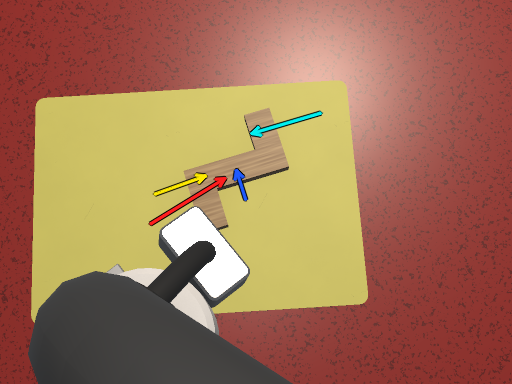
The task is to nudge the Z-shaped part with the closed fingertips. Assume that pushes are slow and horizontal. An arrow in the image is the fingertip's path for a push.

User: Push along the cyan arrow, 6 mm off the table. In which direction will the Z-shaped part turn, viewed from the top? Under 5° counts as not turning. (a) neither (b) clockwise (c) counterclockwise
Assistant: c
